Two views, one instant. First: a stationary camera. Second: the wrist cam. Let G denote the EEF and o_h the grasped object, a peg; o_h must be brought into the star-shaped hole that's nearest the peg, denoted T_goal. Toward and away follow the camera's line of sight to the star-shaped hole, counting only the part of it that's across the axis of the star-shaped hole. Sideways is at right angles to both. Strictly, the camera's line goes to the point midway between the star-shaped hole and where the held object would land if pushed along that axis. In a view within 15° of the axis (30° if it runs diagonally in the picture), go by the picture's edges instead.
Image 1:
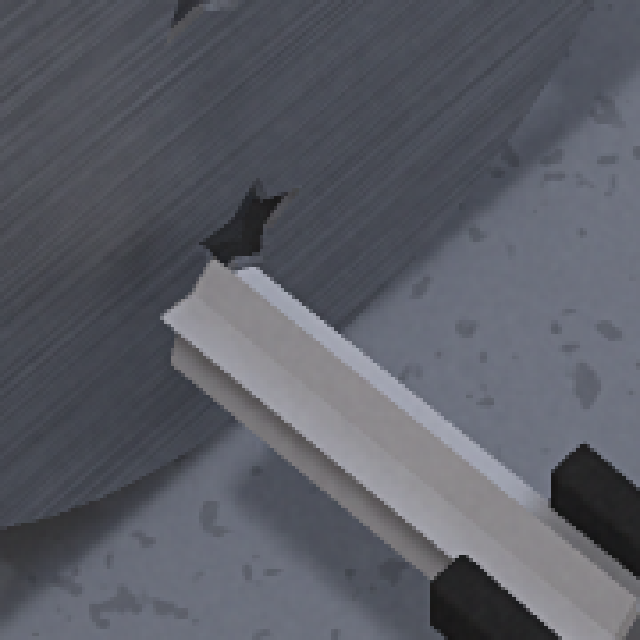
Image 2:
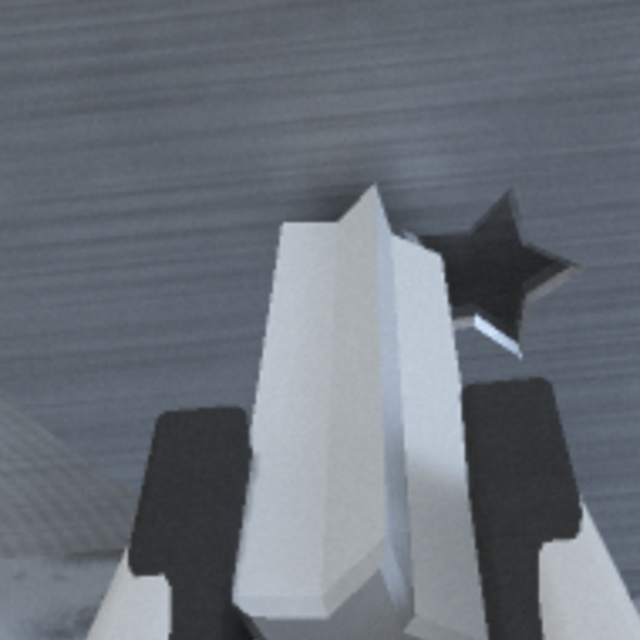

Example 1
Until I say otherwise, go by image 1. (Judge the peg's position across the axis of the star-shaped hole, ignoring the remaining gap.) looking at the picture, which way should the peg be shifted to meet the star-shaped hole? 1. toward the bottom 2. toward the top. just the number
2

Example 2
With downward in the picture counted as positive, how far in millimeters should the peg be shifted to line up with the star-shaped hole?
-12.5 mm

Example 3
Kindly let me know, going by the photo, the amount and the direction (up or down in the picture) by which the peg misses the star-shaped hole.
Down, 12.5 mm

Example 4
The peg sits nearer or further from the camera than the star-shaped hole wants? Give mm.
Nearer, 12.6 mm.

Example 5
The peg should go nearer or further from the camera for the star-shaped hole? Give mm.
Further, 12.6 mm.

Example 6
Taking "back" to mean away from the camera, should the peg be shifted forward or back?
back

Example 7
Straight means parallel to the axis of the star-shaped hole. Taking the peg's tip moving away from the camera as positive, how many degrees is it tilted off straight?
3°

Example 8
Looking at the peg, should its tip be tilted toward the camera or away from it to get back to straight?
toward
